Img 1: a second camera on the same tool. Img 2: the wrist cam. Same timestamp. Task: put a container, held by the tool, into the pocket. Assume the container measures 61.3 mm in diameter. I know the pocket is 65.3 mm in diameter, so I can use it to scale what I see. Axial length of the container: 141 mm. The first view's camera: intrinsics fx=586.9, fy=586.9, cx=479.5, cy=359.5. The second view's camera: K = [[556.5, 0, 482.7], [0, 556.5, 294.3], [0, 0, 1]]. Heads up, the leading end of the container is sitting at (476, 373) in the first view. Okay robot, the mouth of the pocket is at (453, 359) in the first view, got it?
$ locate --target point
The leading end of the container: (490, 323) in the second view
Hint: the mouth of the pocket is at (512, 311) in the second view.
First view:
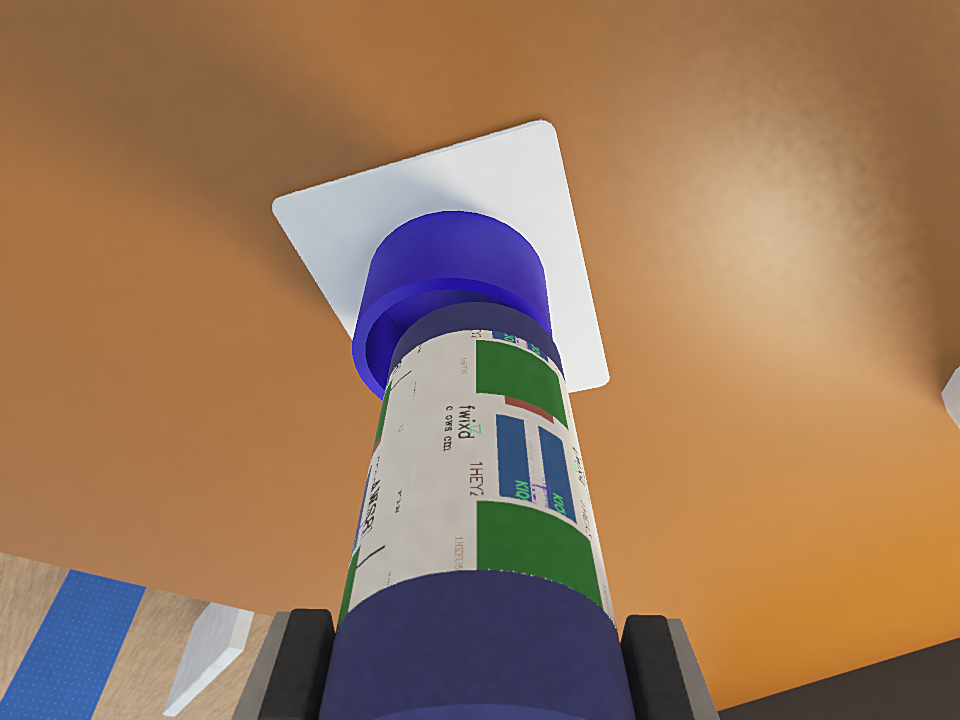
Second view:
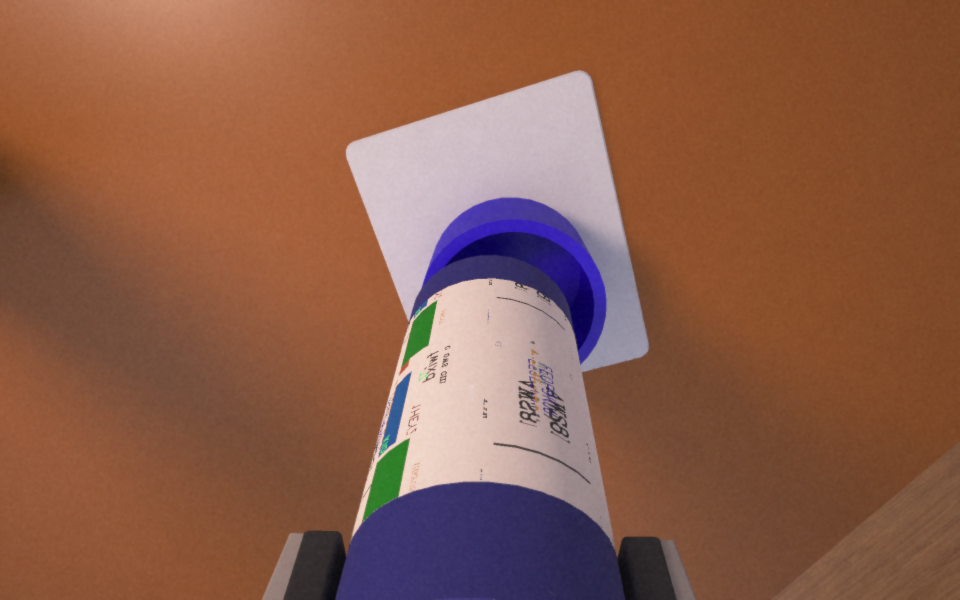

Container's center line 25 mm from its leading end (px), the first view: (476, 419)
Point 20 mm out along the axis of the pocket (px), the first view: (451, 399)
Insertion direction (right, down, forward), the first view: [0.01, -0.70, 0.71]
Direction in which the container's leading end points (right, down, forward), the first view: [-0.01, -0.57, 0.82]
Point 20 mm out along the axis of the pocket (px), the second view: (514, 332)
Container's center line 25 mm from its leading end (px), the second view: (489, 363)
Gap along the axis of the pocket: 9.0 mm
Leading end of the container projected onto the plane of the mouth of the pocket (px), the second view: (490, 314)
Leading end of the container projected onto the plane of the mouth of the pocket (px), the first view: (476, 356)
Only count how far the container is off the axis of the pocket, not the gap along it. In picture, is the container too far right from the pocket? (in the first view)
Yes
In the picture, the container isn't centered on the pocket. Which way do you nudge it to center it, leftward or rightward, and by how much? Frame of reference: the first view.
Leftward, 8.5 mm
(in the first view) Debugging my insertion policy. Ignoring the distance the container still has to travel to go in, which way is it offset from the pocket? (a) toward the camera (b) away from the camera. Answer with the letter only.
a
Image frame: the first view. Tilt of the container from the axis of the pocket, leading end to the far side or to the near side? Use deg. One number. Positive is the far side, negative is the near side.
9
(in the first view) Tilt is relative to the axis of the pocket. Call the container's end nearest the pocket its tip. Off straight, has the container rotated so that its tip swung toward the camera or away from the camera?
Away from the camera
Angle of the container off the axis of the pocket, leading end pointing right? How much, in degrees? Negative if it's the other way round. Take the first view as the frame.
0
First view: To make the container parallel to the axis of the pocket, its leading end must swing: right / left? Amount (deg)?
0 degrees
